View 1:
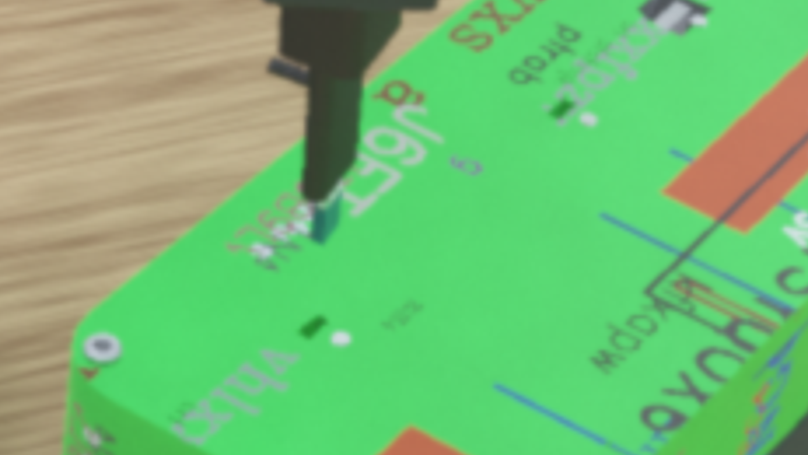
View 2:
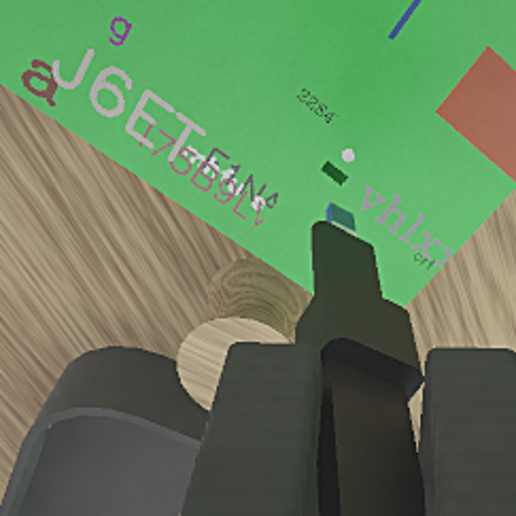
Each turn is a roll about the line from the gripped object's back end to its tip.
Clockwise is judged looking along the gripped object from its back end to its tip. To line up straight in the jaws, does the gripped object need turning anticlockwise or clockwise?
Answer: anticlockwise
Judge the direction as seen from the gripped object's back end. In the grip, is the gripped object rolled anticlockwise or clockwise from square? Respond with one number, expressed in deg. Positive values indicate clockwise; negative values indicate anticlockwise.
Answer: 30
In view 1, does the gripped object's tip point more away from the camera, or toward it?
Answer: away
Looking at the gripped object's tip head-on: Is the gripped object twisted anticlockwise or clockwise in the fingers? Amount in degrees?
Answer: 30 degrees anticlockwise
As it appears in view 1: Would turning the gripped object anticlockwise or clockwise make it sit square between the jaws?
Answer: anticlockwise
